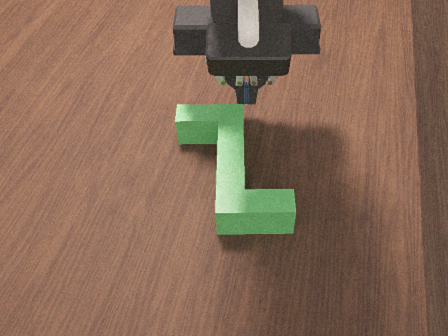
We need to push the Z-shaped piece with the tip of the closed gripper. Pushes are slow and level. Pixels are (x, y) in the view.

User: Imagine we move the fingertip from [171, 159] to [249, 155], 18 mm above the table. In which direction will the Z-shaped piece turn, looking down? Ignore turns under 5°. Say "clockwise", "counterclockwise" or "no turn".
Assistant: clockwise
